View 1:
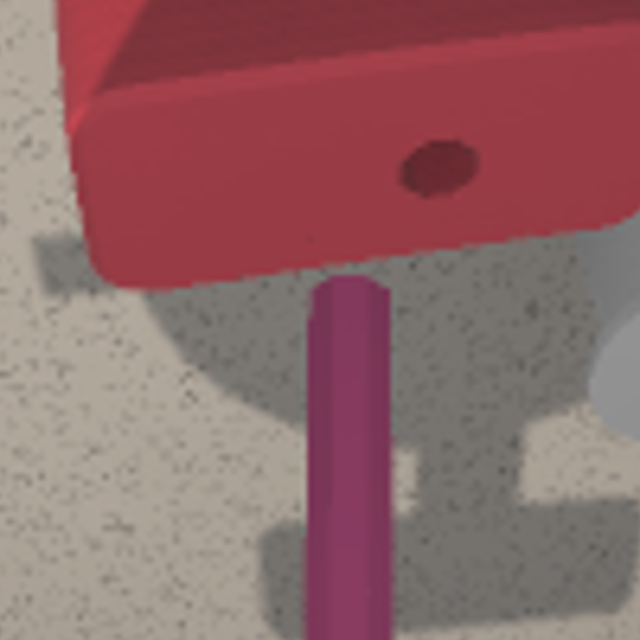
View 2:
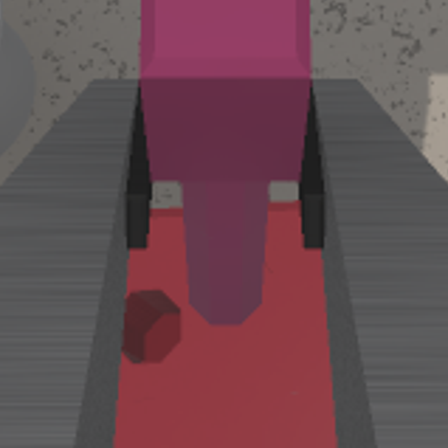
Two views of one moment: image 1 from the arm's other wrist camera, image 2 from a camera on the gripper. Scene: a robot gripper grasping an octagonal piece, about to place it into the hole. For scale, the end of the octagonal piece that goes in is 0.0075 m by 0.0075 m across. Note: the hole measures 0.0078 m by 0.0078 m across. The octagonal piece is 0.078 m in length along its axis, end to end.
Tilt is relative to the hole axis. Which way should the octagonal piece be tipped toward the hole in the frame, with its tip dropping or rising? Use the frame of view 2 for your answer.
rising

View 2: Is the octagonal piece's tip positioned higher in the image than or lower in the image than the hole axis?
higher

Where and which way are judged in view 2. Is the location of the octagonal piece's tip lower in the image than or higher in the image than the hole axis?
higher

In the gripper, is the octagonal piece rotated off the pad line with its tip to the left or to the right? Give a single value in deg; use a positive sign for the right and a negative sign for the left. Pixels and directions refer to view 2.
0.0
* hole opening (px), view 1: [439, 170]
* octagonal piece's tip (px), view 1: [349, 295]
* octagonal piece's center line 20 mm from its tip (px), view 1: [349, 480]
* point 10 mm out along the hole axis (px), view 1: [461, 244]
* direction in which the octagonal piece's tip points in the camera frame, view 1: [0.00, -0.86, 0.52]
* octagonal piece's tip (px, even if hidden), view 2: [225, 290]
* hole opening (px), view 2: [146, 325]
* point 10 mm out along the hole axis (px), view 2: [126, 312]
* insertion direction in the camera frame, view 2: [0.17, 0.43, 0.89]
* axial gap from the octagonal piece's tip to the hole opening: 13 mm
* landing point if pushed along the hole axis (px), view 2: [245, 309]
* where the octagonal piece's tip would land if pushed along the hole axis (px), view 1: [326, 194]

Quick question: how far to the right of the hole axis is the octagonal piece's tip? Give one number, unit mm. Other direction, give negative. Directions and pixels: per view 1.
-11

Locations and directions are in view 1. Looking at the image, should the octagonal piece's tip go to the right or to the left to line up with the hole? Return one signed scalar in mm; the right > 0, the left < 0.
+11
